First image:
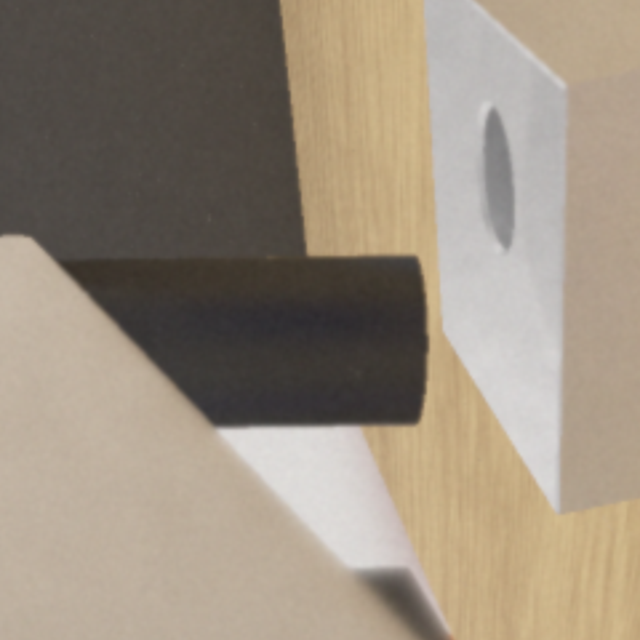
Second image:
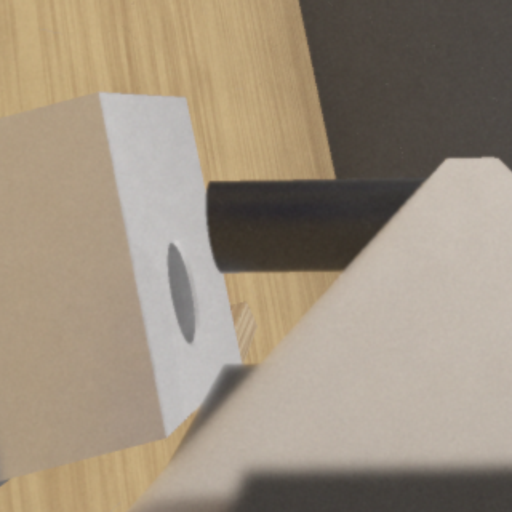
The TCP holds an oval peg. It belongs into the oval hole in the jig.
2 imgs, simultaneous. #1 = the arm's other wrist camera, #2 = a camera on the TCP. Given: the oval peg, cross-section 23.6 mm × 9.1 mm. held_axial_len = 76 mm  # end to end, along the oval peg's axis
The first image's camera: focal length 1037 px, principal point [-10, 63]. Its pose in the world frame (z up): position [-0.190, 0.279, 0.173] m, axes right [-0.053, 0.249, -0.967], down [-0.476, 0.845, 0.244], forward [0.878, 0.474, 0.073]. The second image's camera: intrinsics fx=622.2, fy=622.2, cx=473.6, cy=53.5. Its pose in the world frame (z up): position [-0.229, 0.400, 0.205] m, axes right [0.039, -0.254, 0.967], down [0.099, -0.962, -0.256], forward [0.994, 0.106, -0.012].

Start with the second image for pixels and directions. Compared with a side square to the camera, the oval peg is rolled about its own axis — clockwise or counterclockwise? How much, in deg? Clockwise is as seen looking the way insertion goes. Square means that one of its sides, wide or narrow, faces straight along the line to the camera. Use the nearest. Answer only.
Counterclockwise, 34 degrees
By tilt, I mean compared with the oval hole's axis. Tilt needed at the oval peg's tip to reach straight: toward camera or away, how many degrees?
Away, 4°
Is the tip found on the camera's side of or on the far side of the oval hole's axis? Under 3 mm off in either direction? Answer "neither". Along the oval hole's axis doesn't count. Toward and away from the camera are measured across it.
Camera's side
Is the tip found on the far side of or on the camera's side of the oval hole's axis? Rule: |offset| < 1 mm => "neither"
Camera's side
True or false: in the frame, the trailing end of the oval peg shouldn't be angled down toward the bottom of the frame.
True
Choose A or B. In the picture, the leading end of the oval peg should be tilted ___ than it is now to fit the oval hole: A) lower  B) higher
A
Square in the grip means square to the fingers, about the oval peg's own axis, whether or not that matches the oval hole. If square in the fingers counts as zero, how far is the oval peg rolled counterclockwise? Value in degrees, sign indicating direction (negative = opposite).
8
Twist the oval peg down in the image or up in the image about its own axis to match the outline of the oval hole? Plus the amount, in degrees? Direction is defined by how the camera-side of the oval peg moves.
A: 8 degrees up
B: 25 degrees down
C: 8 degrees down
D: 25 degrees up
D
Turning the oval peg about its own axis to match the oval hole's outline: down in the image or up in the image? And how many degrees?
Up, 25 degrees
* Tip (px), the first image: [414, 340]
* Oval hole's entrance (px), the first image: [494, 180]
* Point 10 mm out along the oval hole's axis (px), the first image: [422, 197]
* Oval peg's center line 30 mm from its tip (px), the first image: [194, 343]
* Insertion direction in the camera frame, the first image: [0.97, -0.24, -0.07]
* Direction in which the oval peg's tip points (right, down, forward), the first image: [1.00, -0.01, 0.01]
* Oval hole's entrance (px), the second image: [183, 292]
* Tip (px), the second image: [216, 228]
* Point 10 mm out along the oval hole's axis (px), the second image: [223, 281]
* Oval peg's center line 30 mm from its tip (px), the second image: [349, 225]
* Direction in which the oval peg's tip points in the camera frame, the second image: [-1.00, 0.01, -0.01]
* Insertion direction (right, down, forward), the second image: [-0.97, 0.26, 0.01]
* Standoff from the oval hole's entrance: 16.9 mm
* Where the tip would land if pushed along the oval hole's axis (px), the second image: [144, 246]
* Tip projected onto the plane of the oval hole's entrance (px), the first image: [539, 312]
